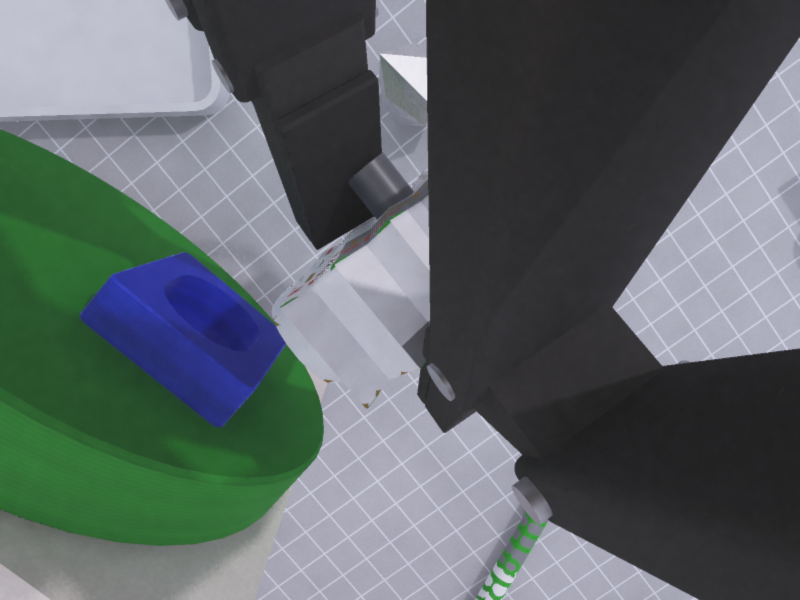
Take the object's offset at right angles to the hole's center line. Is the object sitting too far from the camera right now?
No
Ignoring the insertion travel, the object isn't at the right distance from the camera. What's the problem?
It's too close to the camera.
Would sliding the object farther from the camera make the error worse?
No
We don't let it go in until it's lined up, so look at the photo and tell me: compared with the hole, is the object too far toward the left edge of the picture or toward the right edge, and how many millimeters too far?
Toward the right edge, 16.2 mm
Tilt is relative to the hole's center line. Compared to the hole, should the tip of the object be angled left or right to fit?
Right.
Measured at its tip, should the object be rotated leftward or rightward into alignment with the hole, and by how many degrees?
Rightward, 10°
